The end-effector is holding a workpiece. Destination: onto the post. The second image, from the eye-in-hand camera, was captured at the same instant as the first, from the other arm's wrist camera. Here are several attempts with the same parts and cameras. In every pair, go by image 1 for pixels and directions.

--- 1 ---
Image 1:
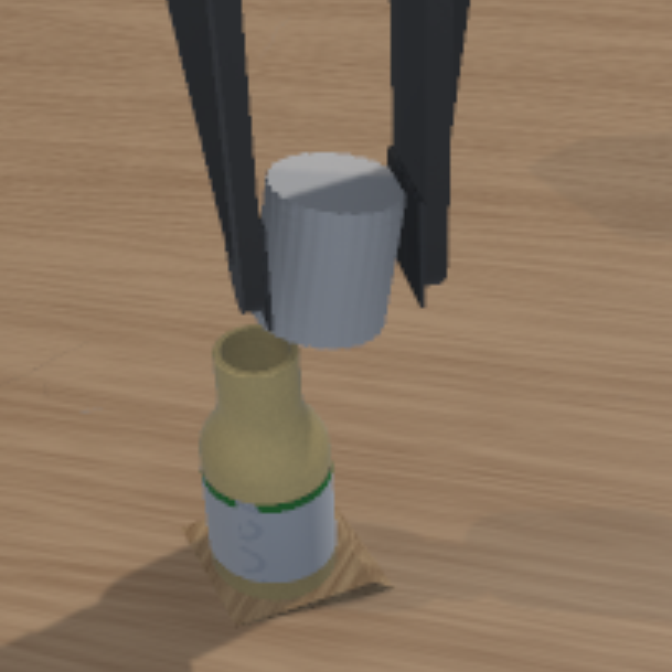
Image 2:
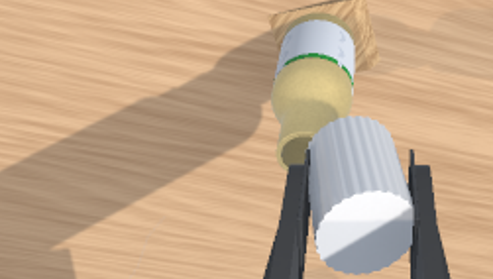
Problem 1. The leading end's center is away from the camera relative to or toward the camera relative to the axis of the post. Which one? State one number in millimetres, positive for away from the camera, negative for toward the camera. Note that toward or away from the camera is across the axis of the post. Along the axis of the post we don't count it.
4.5
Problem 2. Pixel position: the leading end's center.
(317, 312)
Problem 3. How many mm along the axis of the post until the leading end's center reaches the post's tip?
2.7 mm

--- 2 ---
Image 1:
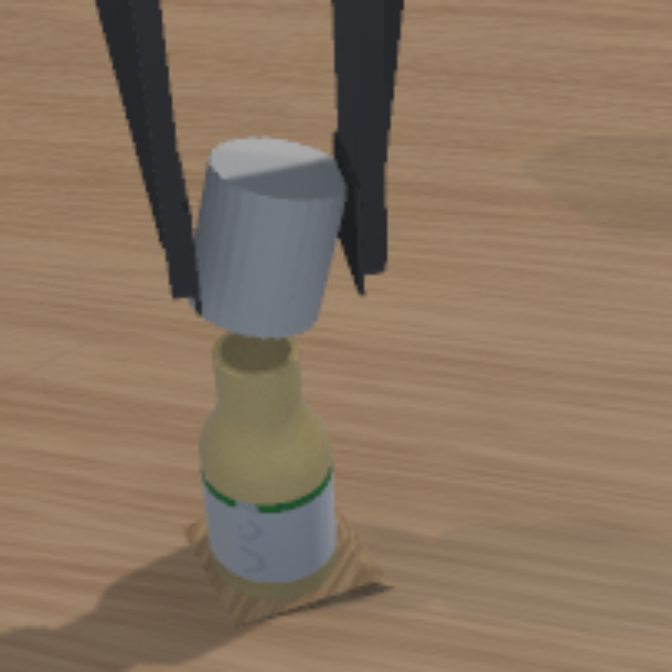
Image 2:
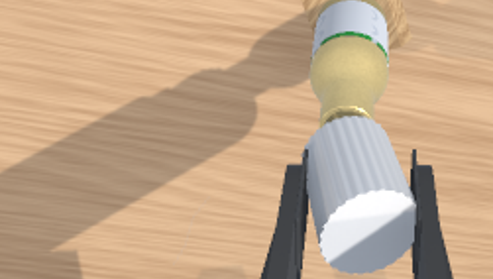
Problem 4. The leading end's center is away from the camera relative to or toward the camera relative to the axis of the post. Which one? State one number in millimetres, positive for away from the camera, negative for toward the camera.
0.6
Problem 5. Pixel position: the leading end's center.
(251, 301)
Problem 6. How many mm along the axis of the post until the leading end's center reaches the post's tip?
8.5 mm

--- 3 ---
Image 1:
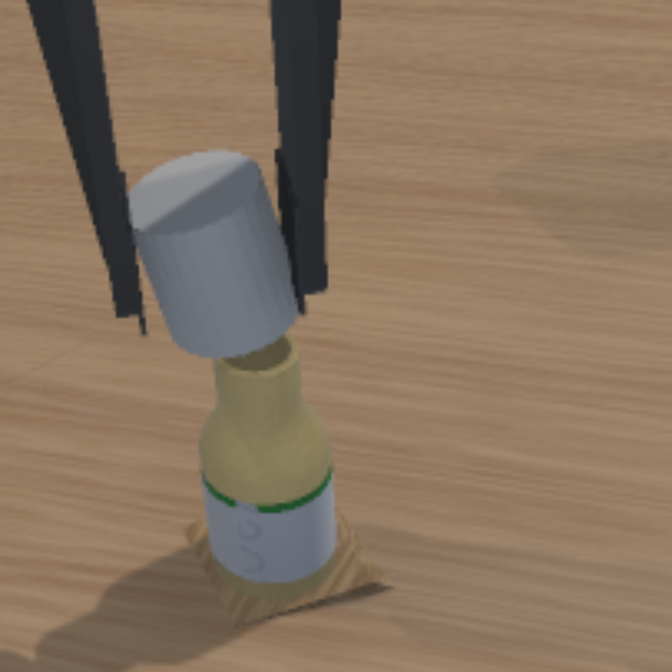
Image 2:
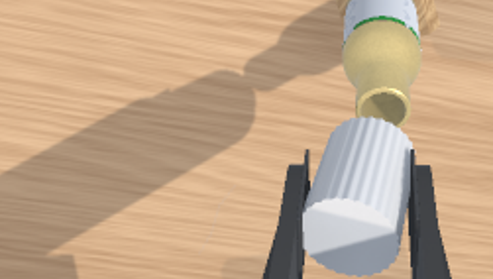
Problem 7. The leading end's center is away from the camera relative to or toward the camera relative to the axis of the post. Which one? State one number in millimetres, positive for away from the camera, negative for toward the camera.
-3.4
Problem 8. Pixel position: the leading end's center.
(235, 313)
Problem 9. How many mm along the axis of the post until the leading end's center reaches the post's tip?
9.6 mm

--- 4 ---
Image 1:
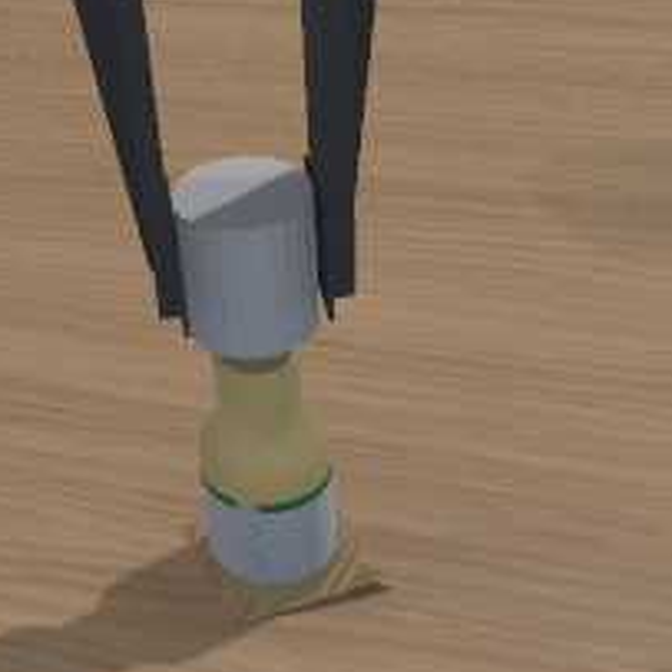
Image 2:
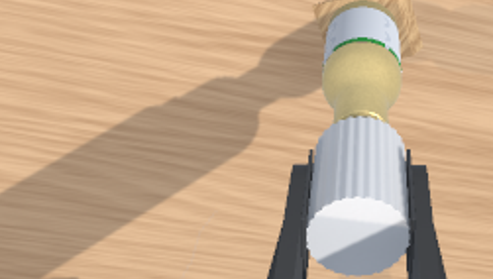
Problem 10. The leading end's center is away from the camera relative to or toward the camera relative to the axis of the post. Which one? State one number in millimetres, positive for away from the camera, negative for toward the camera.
0.1
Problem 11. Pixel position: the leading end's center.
(252, 317)
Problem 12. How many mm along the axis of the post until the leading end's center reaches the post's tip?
5.9 mm
